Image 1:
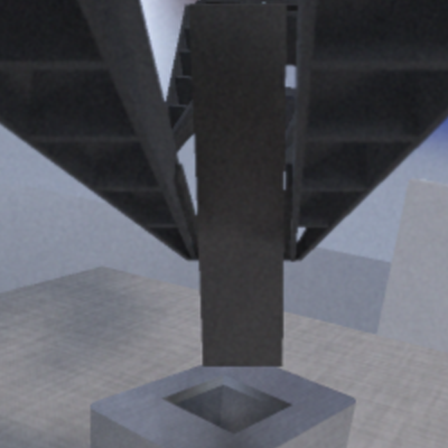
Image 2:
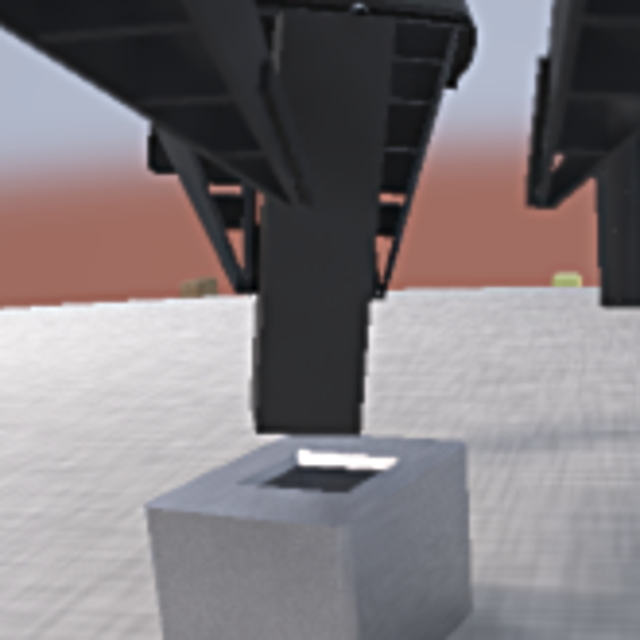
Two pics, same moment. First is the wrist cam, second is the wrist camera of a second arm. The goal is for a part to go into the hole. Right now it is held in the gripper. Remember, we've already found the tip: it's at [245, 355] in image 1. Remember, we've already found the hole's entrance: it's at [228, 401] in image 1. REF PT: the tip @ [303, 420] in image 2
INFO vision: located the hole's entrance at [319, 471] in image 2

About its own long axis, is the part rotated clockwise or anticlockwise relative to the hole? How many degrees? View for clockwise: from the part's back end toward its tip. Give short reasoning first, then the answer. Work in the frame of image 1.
Across its tip, its midline runs from [207, 355] to [282, 355]
Matched to the hole, that would run from [216, 349] to [275, 362]
So it's rolled about 36° anticlockwise
=> Anticlockwise, 36°

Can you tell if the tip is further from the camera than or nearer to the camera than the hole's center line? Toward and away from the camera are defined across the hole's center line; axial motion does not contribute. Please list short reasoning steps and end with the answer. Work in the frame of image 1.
Image 1: tip at [245, 355], hole at [228, 401]
Image 2: tip at [303, 420], hole at [319, 471]
Let g be the gap along the axis, d the offset away from image 1's camera, and s the offset to the right in image 1
s ≈ 3.3 mm
In image 1 it looks 13.5 mm out along the axis: 0.9 g + 0.44 d = 13.5
In image 2 it looks 10.9 mm out along the axis: 0.96 g - 0.27 d - 0.03 s = 10.9
Solving: g = 12.8 mm, d = 4.6 mm
=> Further

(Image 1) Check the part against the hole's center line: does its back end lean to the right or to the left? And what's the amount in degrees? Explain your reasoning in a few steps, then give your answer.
Tip at [245, 355]
50 mm back along its center line: [242, 165]
If it were straight, that would be at [265, 168]
The difference has a component of 23.6 px to the left
At about 4.0 px/mm, that's 23.6 / 4.0 = 5.9 mm
Its back end leans asin(5.9 / 50) = 7° that way, so its tip points to the right
=> Left, 7°

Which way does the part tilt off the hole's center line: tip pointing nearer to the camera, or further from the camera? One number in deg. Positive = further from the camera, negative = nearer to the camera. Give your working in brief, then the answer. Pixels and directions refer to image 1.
If it were straight, the part would be seen about 69° from end-on
It's seen about 73° from end-on
Its back end leans 73 - 69 = 4° further from the camera, so its tip points nearer to the camera
=> -4
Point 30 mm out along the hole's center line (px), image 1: [238, 299]
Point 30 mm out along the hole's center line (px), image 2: [309, 334]
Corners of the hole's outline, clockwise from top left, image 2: [248, 482], [300, 454], [389, 460], [341, 490]
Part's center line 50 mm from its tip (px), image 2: [319, 181]
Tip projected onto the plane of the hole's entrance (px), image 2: [308, 478]
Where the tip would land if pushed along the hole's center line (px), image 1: [240, 395]

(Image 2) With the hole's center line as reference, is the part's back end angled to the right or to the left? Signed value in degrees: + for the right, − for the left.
7

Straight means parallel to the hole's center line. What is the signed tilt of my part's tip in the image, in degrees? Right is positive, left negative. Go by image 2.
-7°
